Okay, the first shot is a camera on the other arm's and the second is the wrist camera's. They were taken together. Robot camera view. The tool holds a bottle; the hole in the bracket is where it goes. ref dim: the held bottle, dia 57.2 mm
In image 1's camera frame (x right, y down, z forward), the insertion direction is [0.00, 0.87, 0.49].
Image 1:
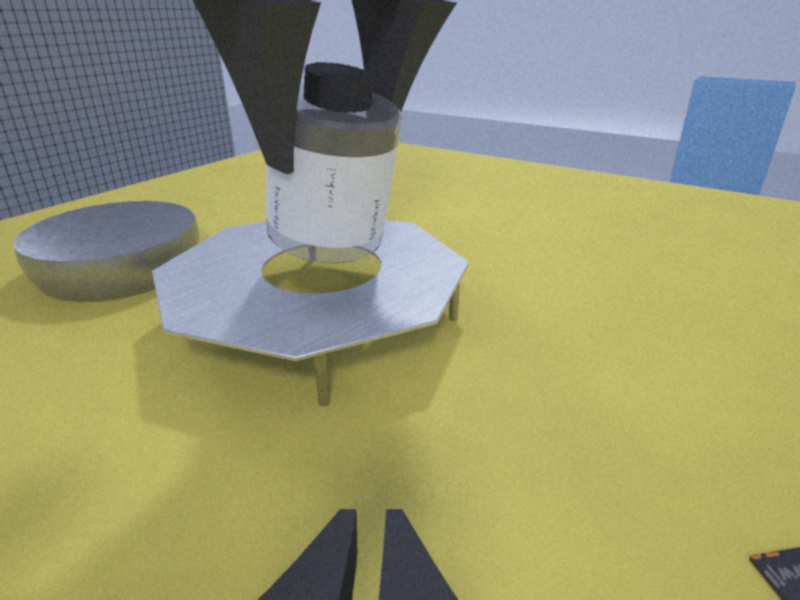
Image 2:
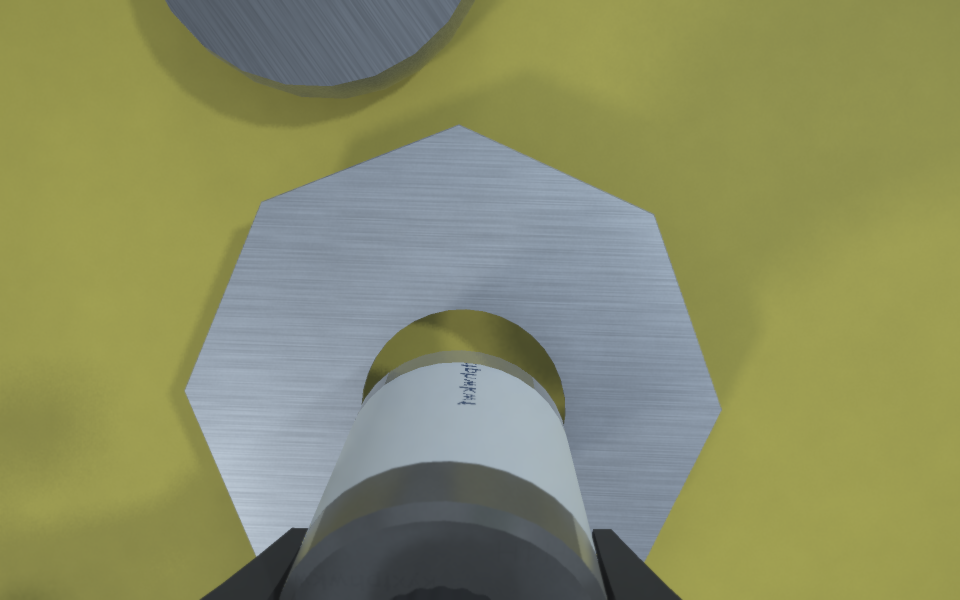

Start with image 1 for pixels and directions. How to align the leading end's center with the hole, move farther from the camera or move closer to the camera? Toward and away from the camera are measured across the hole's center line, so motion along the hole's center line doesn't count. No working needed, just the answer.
farther
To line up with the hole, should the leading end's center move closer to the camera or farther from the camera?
farther
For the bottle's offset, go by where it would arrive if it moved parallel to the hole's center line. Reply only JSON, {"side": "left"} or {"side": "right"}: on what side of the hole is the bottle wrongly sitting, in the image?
{"side": "right"}
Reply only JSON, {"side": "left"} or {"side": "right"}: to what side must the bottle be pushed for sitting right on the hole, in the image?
{"side": "left"}
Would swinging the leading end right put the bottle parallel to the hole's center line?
yes
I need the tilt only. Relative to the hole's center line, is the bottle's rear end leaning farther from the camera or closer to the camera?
closer
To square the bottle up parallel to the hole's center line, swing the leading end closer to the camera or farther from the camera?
closer
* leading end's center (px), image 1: [325, 234]
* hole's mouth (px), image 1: [322, 265]
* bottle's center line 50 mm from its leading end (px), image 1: [334, 135]
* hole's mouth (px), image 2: [463, 410]
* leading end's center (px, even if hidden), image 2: [459, 445]
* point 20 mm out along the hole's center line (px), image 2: [459, 432]
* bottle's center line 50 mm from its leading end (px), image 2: [448, 586]
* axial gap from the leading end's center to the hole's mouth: 18.5 mm
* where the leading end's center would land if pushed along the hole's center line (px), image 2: [462, 423]
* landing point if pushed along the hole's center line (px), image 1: [327, 267]
